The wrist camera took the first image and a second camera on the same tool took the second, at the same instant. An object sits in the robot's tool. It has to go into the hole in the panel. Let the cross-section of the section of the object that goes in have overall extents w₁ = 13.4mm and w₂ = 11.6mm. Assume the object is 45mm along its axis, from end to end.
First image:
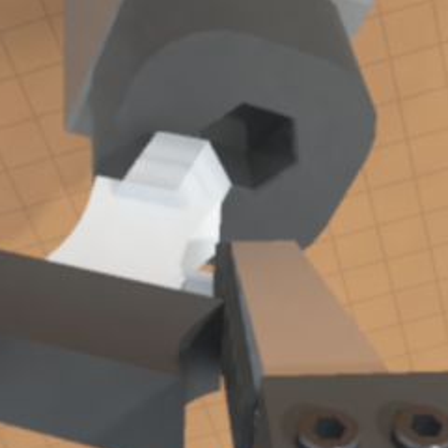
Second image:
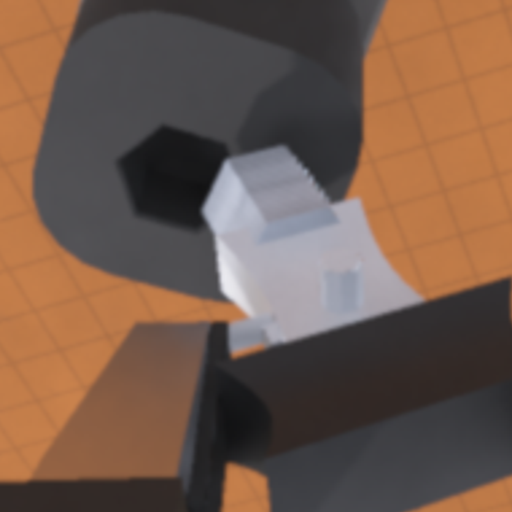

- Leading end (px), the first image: (182, 173)
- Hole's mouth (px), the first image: (248, 149)
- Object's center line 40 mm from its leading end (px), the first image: (63, 362)
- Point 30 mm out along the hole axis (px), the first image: (279, 295)
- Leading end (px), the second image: (258, 194)
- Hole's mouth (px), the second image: (180, 180)
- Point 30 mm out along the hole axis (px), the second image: (149, 347)
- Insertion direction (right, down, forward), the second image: [-0.06, -0.62, 0.78]
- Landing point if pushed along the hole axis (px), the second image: (260, 173)
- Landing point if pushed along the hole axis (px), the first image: (180, 154)
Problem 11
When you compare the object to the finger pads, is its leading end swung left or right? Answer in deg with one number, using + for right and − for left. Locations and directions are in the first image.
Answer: +23
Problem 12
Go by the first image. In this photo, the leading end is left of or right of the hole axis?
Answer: Left
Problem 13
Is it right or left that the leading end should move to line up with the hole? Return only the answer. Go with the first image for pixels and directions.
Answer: Right
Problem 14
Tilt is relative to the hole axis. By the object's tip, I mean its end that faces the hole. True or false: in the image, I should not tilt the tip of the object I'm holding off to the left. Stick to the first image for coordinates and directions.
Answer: False
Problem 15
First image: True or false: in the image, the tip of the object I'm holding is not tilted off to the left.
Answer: True
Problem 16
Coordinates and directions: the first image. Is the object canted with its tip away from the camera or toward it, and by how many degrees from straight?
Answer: Tip away from the camera, 7°
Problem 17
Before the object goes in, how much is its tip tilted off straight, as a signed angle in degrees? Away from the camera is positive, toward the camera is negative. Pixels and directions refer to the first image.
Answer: +7°
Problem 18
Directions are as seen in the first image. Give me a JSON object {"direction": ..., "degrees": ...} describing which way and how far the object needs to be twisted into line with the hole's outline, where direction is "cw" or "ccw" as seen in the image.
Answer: {"direction": "cw", "degrees": 21}
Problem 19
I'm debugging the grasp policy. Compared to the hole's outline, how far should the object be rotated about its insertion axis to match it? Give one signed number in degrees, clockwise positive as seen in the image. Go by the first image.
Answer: 21°
